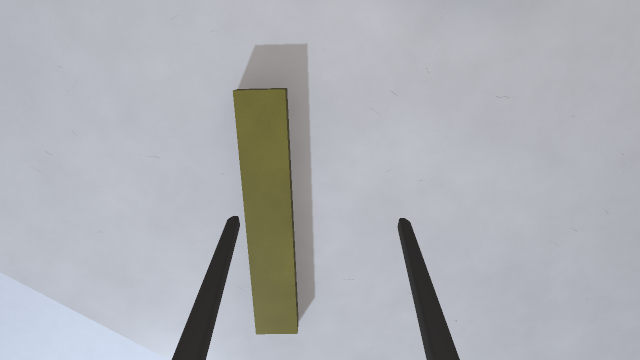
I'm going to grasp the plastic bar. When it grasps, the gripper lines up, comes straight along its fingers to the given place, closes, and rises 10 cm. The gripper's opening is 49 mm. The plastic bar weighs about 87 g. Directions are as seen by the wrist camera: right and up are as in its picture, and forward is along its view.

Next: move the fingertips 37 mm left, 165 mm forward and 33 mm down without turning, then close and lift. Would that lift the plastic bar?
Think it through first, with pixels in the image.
Open fingertips: (239, 239) and (303, 239)
Their height above the table: 7 mm
Way in: clear.
The fingers overlap it by 8 mm from their tips.
Width at the pads: 34 mm
Once gripped, the pads press on it head-on.
Weight: about 87 g
Center of mass: (270, 221)
The pads can hold that.
Answer: Yes.
